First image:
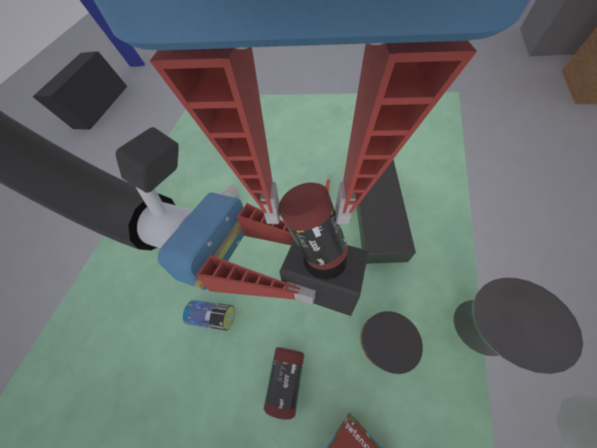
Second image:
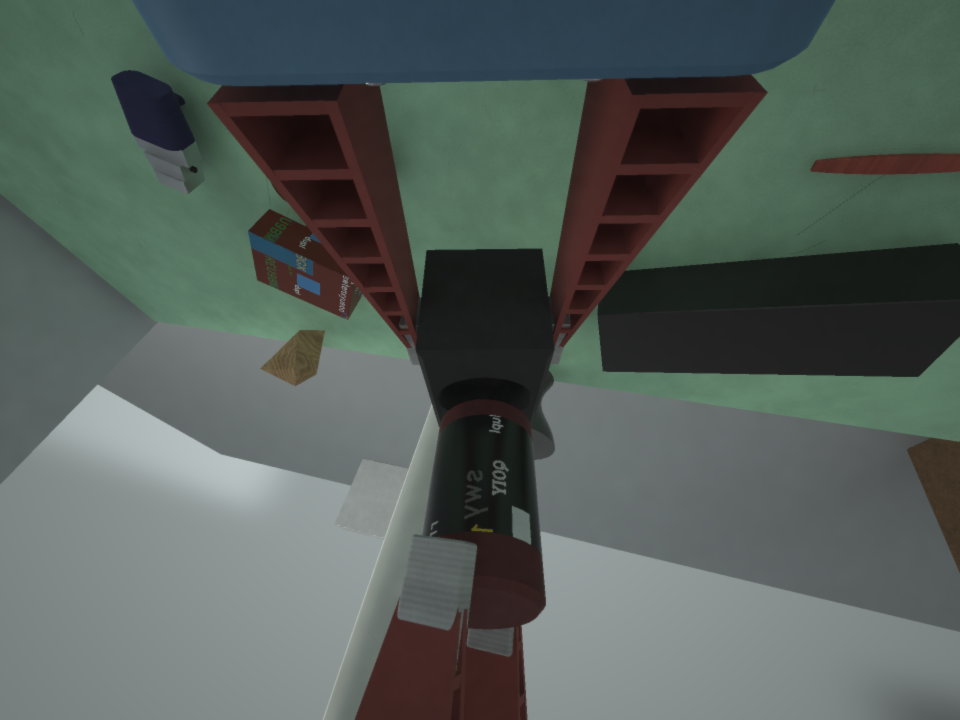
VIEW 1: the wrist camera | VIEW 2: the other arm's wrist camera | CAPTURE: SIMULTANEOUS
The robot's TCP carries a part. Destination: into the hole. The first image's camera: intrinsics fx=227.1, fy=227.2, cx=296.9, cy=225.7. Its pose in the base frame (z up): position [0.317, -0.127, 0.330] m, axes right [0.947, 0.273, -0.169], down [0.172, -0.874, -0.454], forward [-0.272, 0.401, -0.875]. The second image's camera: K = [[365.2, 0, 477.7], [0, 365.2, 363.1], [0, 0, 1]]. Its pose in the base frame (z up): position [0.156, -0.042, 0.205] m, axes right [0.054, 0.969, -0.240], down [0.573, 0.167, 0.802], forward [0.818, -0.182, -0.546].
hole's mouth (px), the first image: [324, 259]
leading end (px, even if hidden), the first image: [326, 252]
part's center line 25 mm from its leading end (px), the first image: [318, 234]
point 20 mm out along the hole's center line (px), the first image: [326, 246]
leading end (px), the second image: [485, 427]
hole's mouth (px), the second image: [484, 400]
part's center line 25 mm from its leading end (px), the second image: [483, 482]
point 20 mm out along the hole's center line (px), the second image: [485, 446]
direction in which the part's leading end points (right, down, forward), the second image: [0.05, -0.64, 0.77]
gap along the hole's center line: 11.9 mm
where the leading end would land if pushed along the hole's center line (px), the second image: [485, 401]
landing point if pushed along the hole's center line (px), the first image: [326, 259]

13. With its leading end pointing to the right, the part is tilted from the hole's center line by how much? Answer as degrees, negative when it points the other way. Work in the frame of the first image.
20

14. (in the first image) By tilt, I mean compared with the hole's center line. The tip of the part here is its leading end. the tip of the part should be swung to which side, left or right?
left

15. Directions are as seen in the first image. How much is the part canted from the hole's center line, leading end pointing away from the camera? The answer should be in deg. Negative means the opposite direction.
-1

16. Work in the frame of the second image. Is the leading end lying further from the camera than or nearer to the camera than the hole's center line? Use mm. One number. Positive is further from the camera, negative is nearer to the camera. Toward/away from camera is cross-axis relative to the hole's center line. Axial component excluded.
0.9
